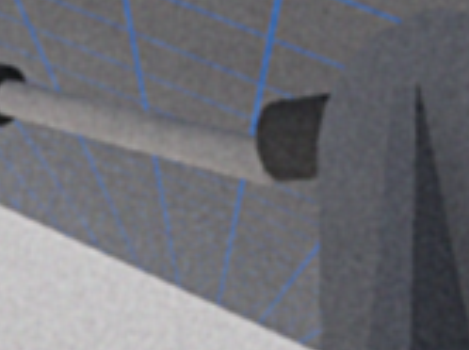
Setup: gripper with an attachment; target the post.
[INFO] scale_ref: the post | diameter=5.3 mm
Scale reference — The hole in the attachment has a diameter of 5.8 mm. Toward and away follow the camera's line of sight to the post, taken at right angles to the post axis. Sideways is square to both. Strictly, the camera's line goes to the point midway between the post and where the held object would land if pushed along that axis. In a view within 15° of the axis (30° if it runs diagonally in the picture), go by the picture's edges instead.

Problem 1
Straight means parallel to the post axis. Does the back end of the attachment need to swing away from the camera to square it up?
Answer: Yes
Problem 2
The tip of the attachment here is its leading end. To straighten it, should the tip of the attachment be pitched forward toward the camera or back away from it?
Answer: The tip should be pitched forward toward the camera.
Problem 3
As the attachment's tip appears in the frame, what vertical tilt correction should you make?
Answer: Tip tilted up
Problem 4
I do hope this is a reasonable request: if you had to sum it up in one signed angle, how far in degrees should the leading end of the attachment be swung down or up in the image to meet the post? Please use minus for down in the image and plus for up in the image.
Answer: +13°
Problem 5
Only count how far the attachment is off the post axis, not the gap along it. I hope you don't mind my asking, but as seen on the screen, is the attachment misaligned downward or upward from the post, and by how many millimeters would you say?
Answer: Upward, 3 mm
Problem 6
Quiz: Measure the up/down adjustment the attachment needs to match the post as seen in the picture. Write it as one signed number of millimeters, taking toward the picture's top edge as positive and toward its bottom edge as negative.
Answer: -3 mm
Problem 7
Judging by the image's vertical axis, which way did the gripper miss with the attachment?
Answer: Up
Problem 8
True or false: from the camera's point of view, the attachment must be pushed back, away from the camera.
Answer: True
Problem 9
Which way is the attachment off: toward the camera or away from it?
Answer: Toward the camera, 3 mm.
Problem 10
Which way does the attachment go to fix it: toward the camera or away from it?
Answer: Away from the camera, 3 mm.
